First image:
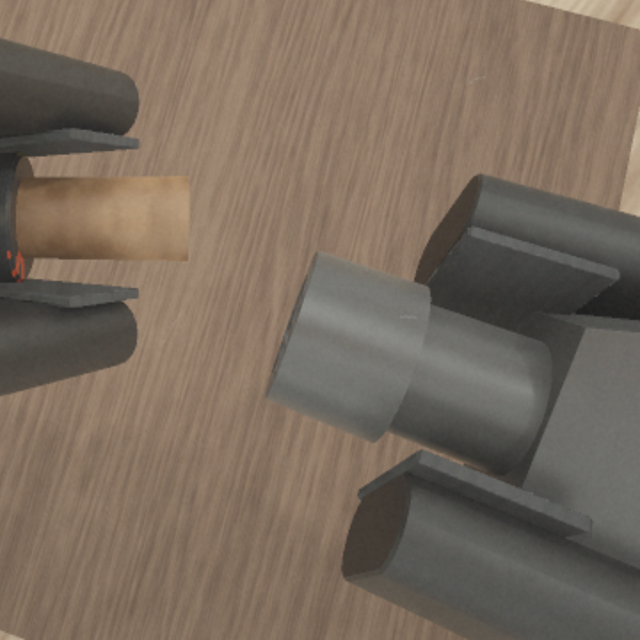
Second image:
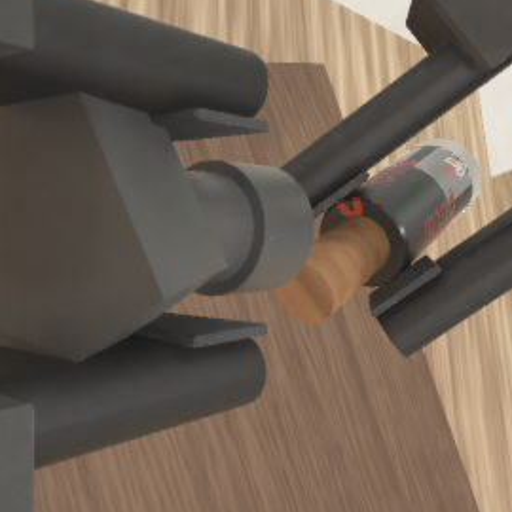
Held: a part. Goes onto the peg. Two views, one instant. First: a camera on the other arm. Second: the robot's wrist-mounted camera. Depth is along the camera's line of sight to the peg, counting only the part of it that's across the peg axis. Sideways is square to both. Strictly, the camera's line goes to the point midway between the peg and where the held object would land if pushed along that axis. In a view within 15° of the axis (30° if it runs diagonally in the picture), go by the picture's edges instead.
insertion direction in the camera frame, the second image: [0.60, -0.36, 0.71]
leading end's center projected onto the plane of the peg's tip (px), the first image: x=189, y=320
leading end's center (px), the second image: x=261, y=228
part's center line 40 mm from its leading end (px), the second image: x=62, y=227
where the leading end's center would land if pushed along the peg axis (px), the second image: x=300, y=202
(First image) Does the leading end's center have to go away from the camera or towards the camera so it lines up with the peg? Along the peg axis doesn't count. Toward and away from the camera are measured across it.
away
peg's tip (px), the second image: x=302, y=293
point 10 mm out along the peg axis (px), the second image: x=273, y=317
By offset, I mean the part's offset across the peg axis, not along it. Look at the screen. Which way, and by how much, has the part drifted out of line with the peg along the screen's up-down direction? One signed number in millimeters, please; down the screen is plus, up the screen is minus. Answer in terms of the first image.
+14 mm
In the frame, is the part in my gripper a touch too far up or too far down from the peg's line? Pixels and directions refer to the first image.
down
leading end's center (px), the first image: x=289, y=323
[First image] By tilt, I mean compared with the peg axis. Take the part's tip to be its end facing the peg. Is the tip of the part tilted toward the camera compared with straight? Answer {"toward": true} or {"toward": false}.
{"toward": false}
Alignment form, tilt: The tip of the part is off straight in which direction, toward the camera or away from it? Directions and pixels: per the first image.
The tip is off straight by 9° away from the camera.
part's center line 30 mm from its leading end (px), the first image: x=555, y=421
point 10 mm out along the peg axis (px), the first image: x=257, y=219
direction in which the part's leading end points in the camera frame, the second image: [0.65, 0.00, 0.76]
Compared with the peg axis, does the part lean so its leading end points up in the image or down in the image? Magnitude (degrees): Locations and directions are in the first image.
up, 19 degrees
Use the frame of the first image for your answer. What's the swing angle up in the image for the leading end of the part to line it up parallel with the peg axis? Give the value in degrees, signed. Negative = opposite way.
-19
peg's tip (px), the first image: x=188, y=218
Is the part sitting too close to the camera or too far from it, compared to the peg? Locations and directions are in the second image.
Too close
